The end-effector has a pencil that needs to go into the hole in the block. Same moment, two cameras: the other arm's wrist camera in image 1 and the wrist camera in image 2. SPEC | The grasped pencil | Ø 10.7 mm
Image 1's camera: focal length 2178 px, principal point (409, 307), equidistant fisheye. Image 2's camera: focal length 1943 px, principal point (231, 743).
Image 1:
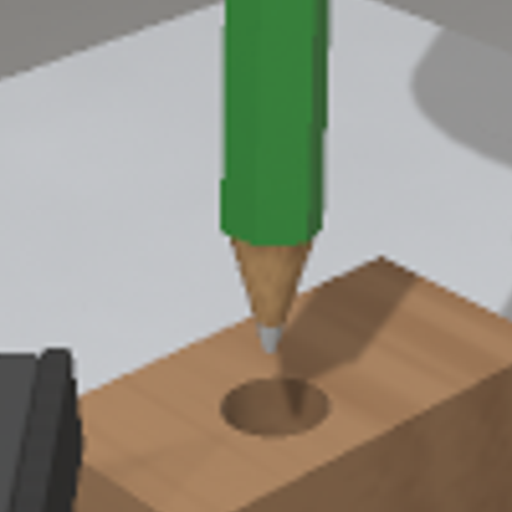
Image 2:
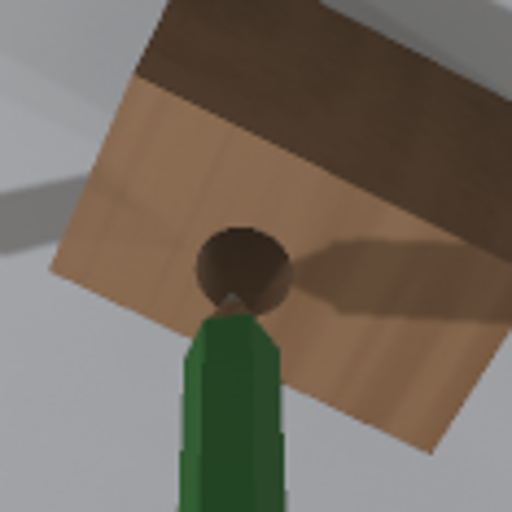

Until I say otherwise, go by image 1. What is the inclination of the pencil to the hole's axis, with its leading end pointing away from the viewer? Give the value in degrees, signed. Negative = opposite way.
-9
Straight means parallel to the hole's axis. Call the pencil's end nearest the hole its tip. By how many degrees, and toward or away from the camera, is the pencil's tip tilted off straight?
9 degrees, toward the camera.
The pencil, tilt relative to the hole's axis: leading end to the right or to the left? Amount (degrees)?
Left, 2°
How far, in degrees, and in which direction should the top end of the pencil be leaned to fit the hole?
2° to the left
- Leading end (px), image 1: (269, 351)
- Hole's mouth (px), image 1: (275, 406)
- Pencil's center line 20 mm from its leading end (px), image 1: (273, 167)
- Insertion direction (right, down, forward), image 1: [-0.01, 0.86, 0.50]
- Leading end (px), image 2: (231, 298)
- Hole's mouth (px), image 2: (244, 272)
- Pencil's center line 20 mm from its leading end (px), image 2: (231, 384)
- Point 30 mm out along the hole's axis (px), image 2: (201, 405)
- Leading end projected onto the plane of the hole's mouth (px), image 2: (241, 269)
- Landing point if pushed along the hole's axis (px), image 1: (271, 407)
